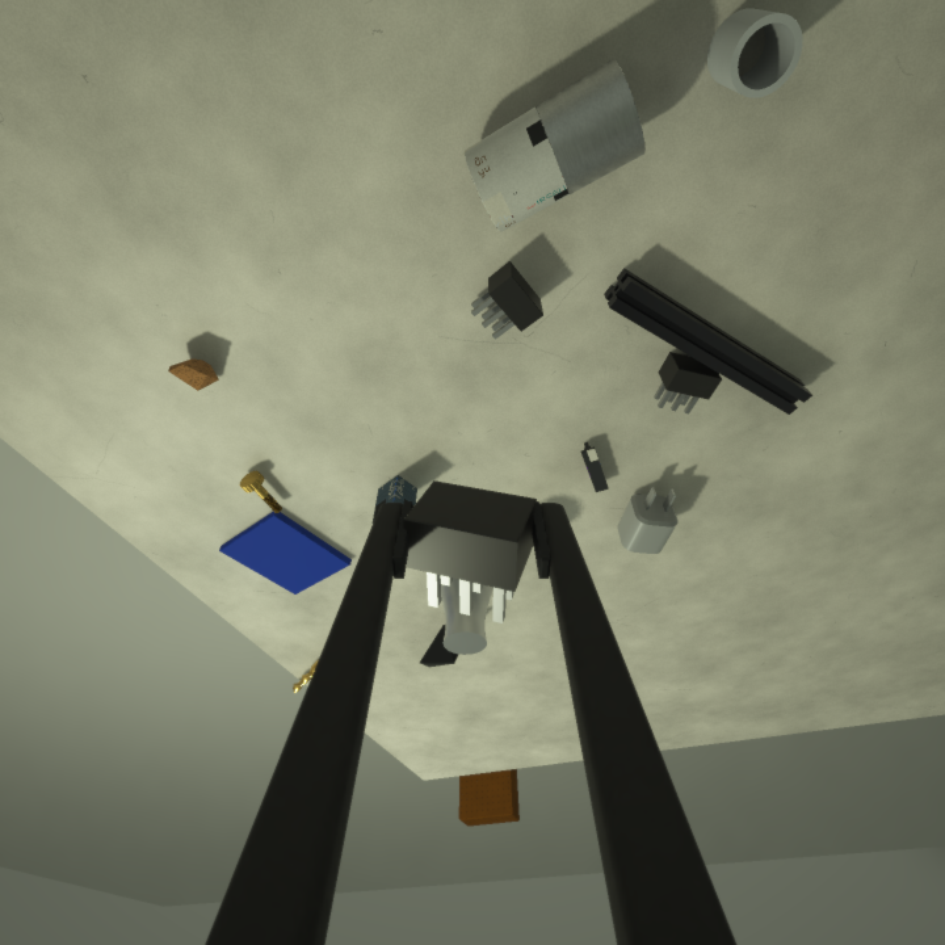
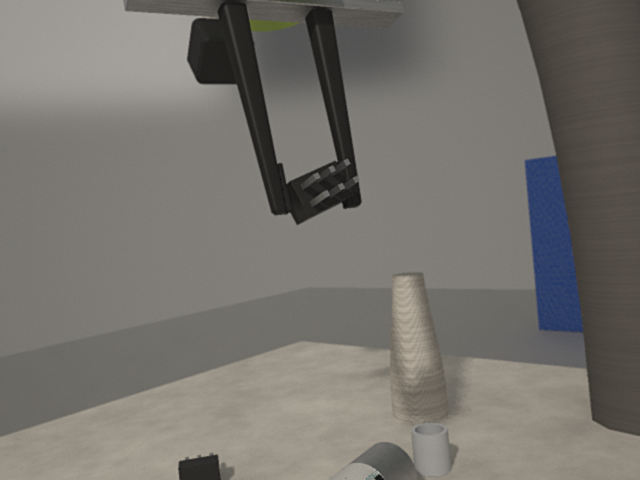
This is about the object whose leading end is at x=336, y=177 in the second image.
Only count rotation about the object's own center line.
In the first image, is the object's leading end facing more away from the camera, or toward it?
away
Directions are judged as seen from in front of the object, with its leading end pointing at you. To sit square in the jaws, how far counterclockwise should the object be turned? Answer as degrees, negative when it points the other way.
-19
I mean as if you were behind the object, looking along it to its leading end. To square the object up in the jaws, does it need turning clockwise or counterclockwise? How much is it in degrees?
19° counterclockwise
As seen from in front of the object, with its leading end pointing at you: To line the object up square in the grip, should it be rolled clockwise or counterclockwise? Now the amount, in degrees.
19° clockwise
